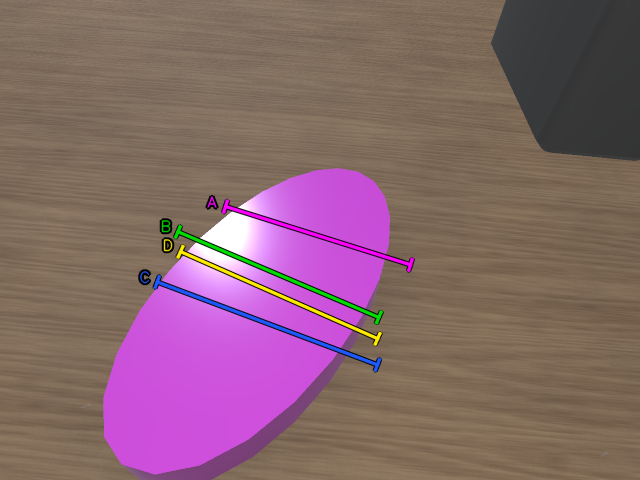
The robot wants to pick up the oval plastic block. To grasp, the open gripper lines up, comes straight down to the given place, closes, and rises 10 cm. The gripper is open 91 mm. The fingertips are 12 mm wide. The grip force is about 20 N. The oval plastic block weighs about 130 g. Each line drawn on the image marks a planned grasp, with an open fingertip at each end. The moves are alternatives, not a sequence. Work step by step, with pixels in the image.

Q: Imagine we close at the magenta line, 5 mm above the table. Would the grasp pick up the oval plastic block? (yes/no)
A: Open fingertips: (225, 206) and (410, 264)
Way in: clear.
The fingers overlap it by 12 mm from their tips.
Width at the pads: 65 mm
Once gripped, the pads press on it about 10° from head-on.
Weight: about 130 g
Center of mass: (276, 288), 36 mm horizontally from the middle of where it's gripped
The pads can hold that.
Answer: yes

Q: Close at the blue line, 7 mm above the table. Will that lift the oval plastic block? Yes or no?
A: Open fingertips: (157, 282) and (377, 364)
Way in: clear.
The fingers overlap it by 10 mm from their tips.
Width at the pads: 71 mm
Once gripped, the pads press on it about 5° from head-on.
Weight: about 130 g
Center of mass: (276, 288), 15 mm horizontally from the middle of where it's gripped
The pads can hold that.
Answer: Yes
